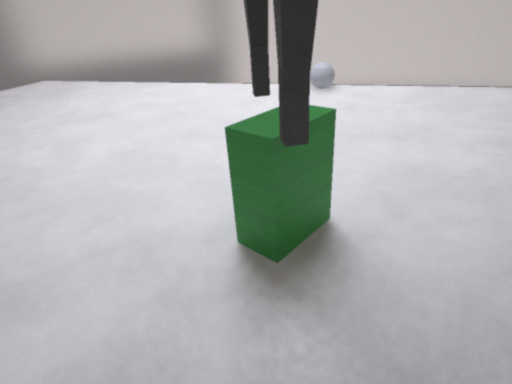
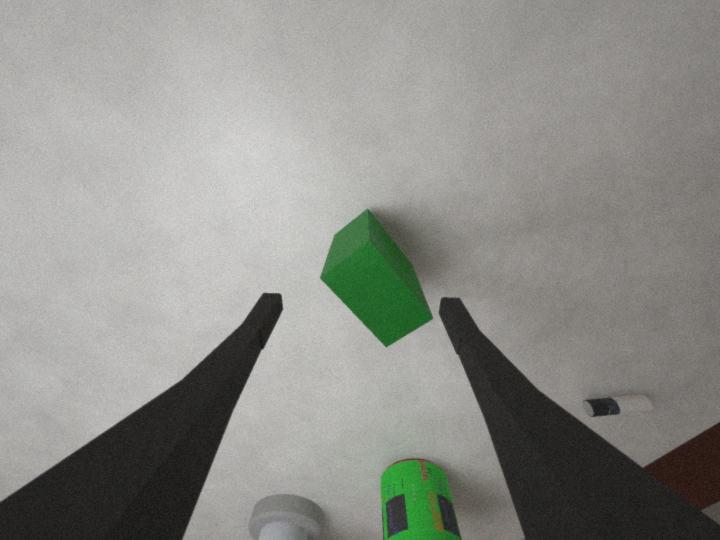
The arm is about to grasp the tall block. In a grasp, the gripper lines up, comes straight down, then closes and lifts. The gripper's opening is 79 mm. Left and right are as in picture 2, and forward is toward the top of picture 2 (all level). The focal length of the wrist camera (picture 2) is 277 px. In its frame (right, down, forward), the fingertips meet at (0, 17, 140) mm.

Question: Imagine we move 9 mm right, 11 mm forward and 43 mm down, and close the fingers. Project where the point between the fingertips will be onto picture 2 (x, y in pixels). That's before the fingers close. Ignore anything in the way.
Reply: (375, 253)

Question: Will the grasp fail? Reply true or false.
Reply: false

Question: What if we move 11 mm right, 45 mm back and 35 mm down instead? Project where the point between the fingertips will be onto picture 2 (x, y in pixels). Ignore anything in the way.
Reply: (377, 334)

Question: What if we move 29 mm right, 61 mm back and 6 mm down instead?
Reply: (407, 385)

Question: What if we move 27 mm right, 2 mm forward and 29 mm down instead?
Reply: (406, 275)

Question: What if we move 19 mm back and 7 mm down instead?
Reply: (361, 326)
